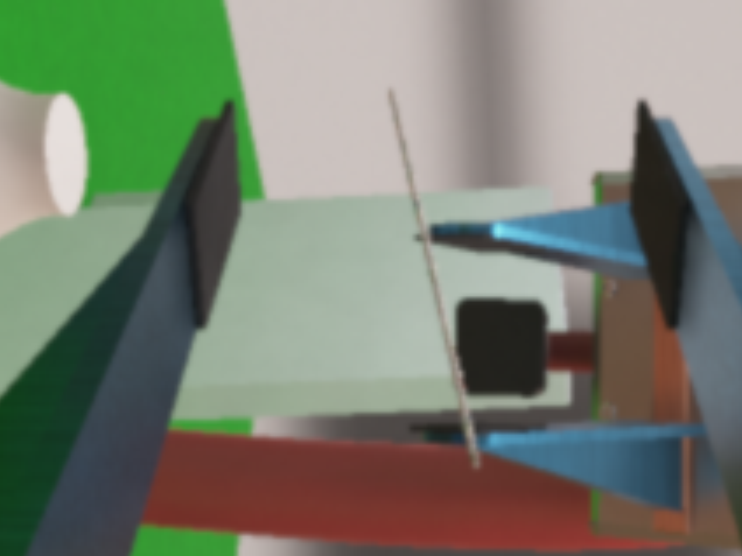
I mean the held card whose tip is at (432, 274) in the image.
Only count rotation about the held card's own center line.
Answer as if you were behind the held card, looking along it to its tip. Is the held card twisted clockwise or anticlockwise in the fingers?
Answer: Clockwise

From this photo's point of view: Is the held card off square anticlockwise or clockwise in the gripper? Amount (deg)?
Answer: 14° anticlockwise
